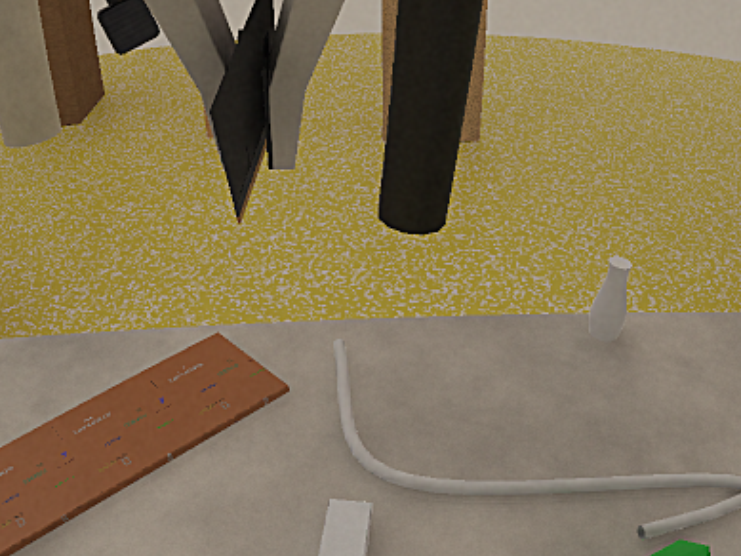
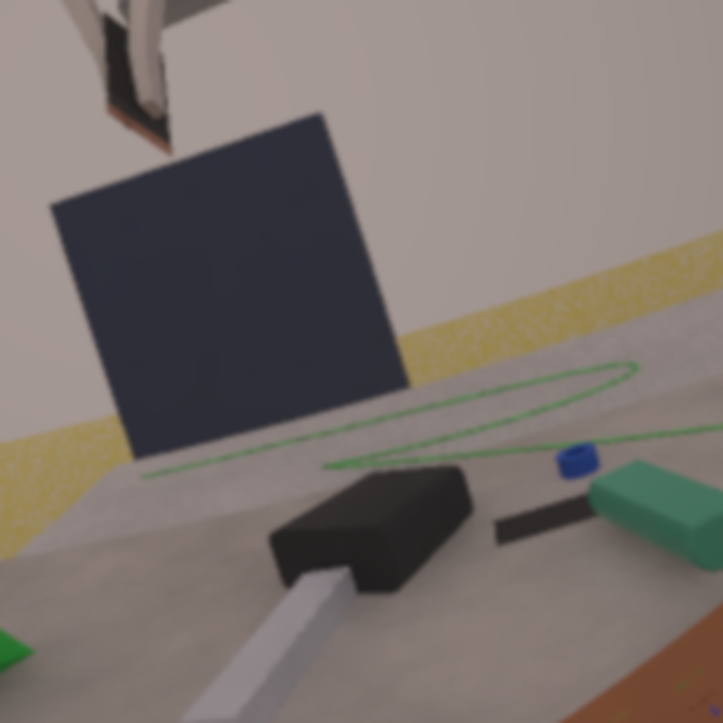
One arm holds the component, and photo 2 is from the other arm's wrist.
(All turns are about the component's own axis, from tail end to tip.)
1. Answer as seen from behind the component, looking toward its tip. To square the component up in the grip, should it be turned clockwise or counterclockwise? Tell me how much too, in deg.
16° counterclockwise
